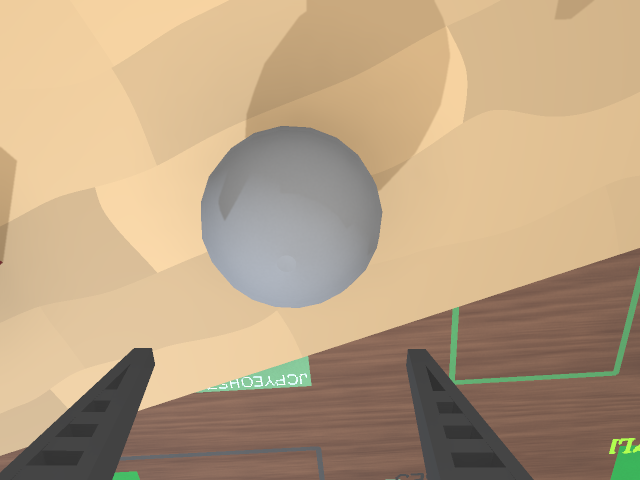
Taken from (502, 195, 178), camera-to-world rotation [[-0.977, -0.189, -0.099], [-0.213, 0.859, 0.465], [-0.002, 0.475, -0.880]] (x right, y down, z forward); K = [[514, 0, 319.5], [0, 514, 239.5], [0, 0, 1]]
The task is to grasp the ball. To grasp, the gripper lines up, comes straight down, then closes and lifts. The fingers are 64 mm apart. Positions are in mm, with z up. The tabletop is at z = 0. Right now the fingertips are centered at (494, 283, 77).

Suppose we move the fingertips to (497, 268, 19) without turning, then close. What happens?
It's held firmly, and lifts cleanly.

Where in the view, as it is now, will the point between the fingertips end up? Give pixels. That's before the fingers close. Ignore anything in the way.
(291, 205)

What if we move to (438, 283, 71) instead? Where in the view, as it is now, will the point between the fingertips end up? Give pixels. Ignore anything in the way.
(481, 376)

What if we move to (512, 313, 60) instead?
(209, 383)

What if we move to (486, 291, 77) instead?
(303, 384)
